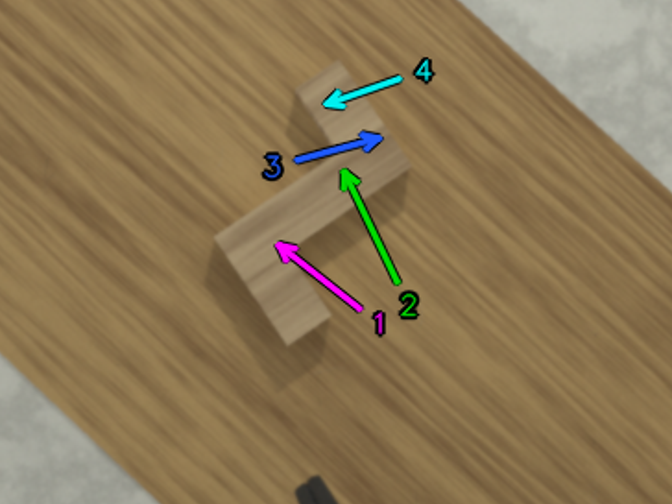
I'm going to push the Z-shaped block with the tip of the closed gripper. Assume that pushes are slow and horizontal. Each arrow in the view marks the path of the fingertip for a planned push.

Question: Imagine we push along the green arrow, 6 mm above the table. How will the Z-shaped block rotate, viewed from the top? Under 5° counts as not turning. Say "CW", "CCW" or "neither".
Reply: CCW

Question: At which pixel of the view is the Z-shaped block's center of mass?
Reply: [312, 201]

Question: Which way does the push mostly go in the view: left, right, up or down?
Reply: up

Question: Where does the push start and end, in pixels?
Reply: From [397, 282] to [344, 172]
